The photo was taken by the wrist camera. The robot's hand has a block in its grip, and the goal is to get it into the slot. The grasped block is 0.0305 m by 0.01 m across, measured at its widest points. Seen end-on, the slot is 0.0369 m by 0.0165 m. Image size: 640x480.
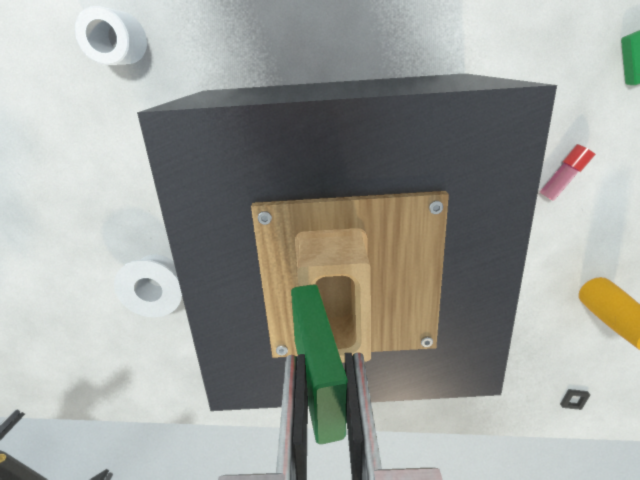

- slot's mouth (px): (336, 317)
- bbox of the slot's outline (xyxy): [314, 278, 356, 352]
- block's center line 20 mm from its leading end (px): (315, 354)
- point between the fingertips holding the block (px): (325, 377)
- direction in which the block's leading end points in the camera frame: [-0.21, -0.55, 0.81]
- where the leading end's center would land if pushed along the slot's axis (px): (305, 301)
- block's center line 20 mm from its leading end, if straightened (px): (304, 349)
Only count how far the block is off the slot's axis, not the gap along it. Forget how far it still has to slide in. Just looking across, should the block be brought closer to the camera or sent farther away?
farther away
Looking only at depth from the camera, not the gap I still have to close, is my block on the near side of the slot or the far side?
It's on the near side.
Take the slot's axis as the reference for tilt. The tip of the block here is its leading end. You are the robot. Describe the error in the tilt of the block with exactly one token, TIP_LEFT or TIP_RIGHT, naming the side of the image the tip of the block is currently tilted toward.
TIP_LEFT
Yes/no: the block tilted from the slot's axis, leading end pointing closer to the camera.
yes
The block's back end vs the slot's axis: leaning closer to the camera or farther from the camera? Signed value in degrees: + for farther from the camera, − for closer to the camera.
+9
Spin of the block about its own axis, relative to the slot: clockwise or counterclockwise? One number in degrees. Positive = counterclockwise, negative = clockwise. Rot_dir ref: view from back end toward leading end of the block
-2
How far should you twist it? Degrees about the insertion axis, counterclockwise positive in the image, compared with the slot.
+2
